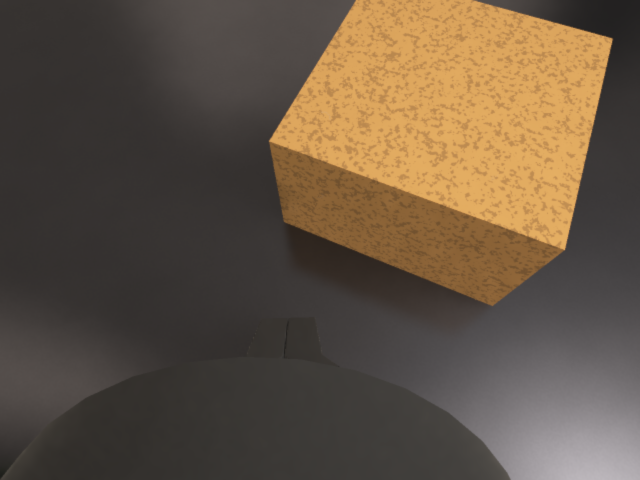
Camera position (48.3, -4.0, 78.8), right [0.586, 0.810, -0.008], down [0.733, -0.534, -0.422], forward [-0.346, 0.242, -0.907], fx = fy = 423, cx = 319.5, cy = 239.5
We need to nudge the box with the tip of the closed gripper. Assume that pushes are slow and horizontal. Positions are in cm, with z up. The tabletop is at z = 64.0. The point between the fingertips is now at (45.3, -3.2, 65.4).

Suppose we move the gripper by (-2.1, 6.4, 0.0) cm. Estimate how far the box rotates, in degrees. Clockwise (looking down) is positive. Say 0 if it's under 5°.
0
